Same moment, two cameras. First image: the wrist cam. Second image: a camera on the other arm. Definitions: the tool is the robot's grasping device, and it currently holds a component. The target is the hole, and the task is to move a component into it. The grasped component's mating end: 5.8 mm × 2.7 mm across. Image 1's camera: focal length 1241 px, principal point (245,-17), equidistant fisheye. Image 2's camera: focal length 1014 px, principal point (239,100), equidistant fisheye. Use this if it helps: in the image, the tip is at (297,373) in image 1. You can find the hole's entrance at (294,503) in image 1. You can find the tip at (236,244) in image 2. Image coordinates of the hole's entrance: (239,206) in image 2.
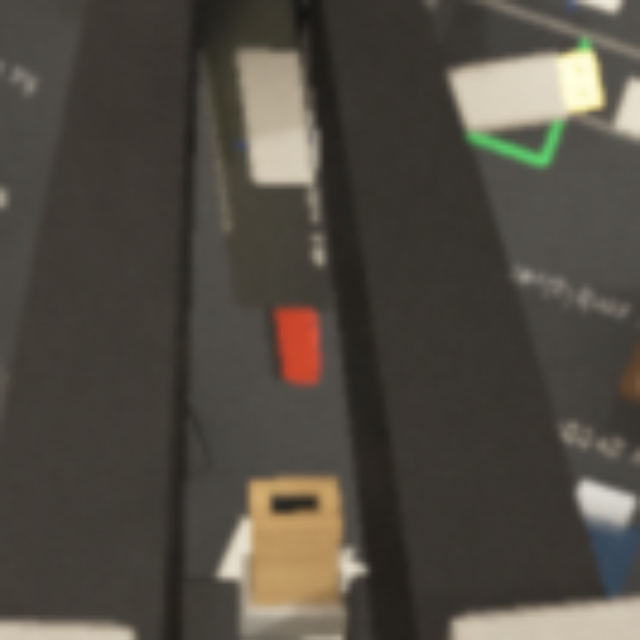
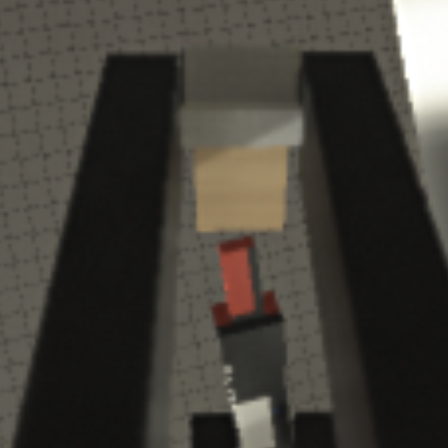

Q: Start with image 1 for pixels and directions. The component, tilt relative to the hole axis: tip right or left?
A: Right
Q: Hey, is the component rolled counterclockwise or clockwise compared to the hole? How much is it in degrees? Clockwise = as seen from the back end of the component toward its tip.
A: Can't tell exactly from this view: somewhere between 25° clockwise and 5° counterclockwise. A closer look or another angle would help.
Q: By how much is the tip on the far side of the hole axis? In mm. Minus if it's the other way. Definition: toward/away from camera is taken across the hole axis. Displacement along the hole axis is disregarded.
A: 7.0
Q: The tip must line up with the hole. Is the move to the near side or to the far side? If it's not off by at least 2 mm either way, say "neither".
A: Near side
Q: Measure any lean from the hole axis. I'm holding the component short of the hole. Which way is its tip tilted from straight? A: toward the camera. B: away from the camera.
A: B
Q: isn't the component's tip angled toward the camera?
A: no
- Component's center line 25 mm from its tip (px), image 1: (280,237)
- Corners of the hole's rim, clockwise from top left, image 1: (269,494), (318,492), (320,512), (270,513)
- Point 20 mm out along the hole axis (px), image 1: (297,399)
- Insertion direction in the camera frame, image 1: [0.01, 0.91, 0.42]
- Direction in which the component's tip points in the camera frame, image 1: [0.10, 0.84, 0.53]
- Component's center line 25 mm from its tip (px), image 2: (251,344)
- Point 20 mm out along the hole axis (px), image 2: (239,288)
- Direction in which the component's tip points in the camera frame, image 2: [-0.10, -0.80, -0.60]
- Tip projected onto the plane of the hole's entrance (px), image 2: (236,169)
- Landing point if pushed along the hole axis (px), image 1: (294,465)
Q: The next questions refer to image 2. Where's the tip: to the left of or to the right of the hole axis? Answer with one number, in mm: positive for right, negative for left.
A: -0.5
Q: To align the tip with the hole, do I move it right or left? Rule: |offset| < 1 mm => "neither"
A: neither
